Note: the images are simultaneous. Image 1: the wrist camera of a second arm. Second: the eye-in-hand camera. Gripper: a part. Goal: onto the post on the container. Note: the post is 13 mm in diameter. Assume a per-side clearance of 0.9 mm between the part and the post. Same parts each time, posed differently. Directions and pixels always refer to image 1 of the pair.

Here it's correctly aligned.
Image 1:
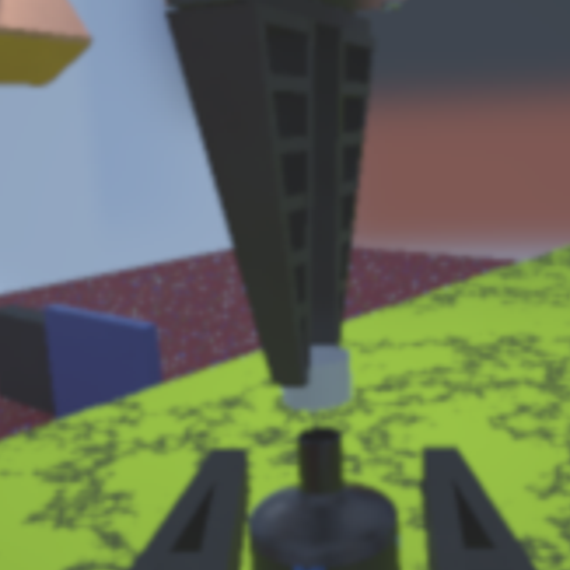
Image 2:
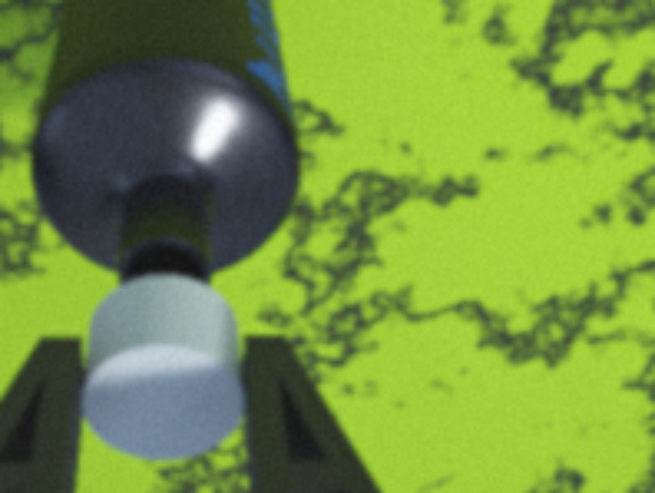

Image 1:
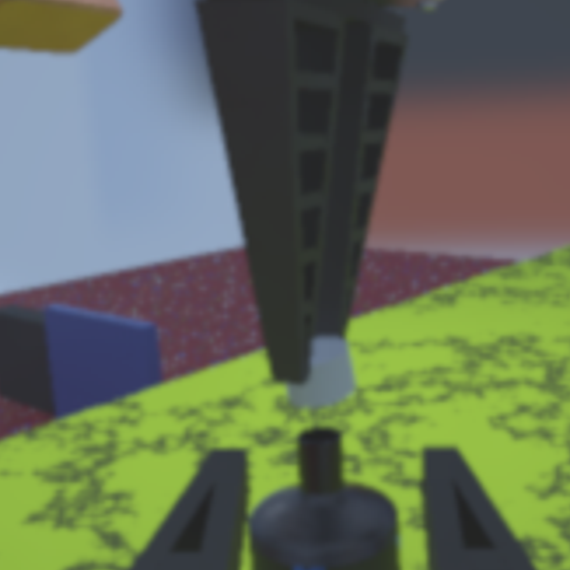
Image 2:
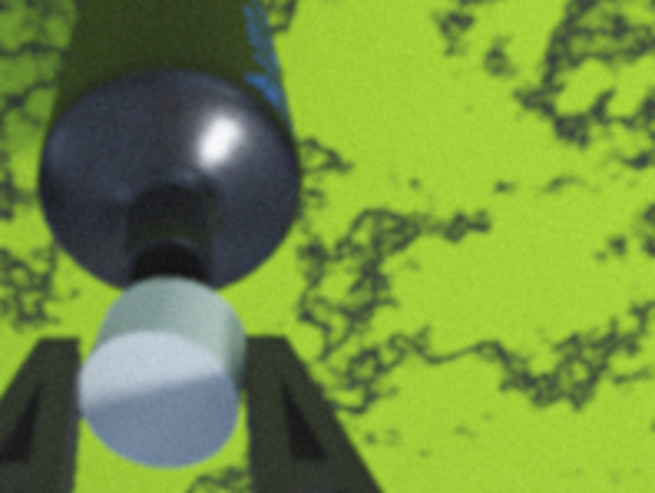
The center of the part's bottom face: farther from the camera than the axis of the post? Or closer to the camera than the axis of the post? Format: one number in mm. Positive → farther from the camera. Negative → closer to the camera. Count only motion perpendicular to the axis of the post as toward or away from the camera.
0.3

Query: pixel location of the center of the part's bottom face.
(322, 391)

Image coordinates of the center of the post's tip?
(319, 434)

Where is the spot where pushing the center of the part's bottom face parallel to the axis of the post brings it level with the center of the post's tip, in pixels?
(324, 433)

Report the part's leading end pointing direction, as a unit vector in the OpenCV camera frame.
[0.18, 0.94, 0.29]

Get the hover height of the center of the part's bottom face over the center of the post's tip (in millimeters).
12.2
